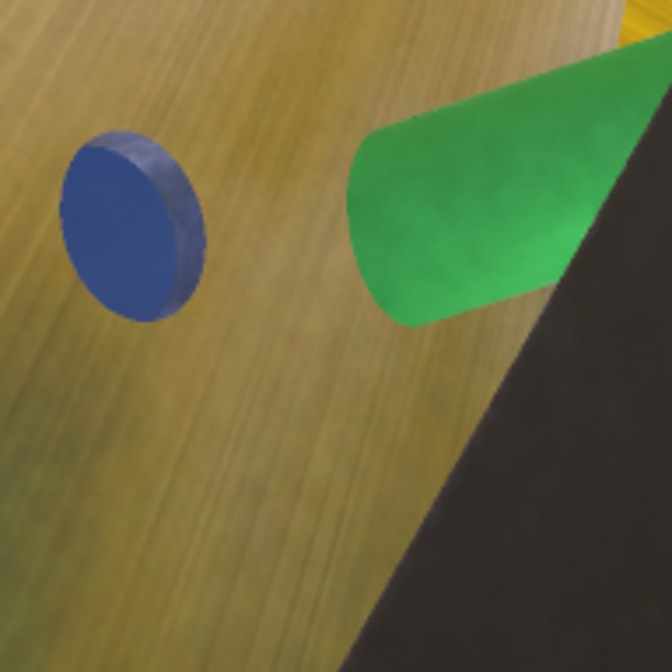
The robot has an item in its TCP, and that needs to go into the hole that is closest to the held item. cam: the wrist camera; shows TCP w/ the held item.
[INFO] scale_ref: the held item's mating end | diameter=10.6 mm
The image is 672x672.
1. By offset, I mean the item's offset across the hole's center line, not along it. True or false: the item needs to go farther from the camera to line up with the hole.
False
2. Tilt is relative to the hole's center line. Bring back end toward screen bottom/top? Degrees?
Toward screen top, 7°
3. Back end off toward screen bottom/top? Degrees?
Toward screen bottom, 7°
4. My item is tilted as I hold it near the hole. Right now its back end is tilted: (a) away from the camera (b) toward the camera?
a
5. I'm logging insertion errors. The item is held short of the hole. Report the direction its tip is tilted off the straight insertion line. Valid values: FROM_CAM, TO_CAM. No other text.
TO_CAM
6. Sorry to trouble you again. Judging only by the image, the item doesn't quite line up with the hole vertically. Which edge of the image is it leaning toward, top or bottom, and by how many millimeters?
Bottom, 6.5 mm
